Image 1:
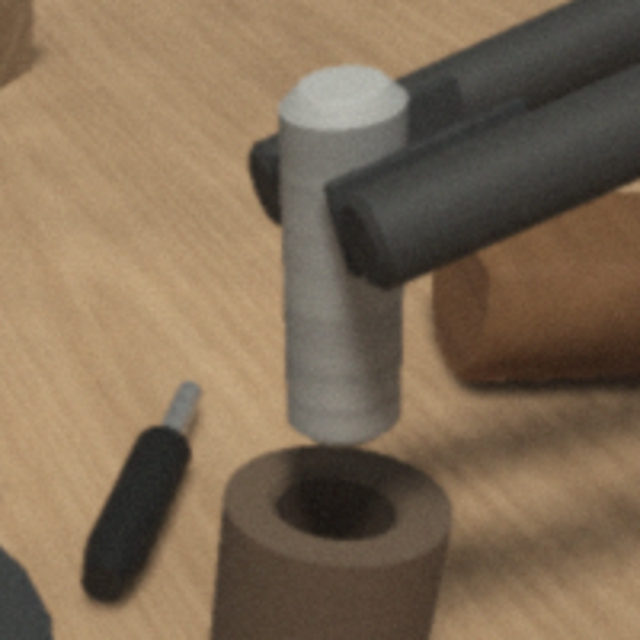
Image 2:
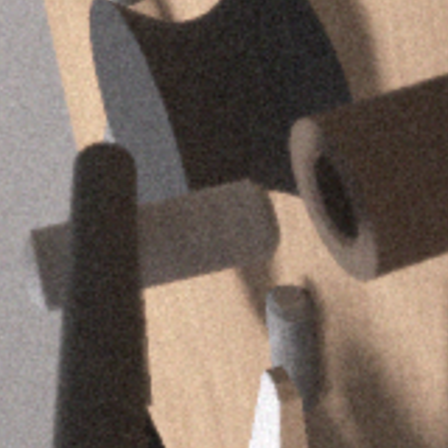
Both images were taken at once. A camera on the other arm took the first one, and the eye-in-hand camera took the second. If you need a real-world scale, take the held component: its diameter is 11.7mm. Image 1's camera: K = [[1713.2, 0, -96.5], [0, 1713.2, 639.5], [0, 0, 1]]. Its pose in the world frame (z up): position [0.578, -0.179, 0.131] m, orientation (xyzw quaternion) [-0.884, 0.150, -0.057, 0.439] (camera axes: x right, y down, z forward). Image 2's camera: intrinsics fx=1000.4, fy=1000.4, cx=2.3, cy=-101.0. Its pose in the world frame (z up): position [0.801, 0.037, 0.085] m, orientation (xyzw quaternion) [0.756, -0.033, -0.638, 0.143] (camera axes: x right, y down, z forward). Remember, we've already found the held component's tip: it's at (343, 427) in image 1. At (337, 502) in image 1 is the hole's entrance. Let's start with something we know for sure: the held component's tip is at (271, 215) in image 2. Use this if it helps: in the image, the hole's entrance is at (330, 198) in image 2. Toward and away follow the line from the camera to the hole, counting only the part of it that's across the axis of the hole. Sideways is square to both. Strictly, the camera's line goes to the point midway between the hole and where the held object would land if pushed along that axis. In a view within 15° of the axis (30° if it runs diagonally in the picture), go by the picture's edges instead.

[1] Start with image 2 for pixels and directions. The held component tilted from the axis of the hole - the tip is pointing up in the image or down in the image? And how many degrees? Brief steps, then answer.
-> Tip at (271, 215)
30 mm back along its center line: (76, 261)
If it were straight, that would be at (82, 278)
The difference has a component of 17.9 px up in the image
At about 7.26 px/mm, that's 17.9 / 7.26 = 2.5 mm
Its rear end leans asin(2.5 / 30) = 5° that way, so its tip points down in the image
Final answer: 5° down
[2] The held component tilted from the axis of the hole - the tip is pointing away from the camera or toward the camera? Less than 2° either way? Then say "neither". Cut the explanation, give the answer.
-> Toward
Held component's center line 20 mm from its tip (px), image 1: (343, 256)
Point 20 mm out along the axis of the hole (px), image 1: (361, 337)
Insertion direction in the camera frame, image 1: [0.03, 0.79, 0.61]
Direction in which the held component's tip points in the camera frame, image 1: [0.16, 0.77, 0.62]
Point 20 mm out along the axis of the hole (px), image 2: (207, 239)
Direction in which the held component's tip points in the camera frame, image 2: [0.97, -0.22, 0.02]
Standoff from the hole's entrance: 9.5 mm
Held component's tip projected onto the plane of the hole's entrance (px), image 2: (328, 196)
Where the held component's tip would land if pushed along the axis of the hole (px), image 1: (332, 503)
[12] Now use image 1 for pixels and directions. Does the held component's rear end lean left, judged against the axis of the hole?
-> Yes
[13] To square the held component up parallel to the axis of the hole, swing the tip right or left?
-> Left
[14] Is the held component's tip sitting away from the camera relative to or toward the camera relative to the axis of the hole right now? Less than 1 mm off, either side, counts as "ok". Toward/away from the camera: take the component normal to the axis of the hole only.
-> ok
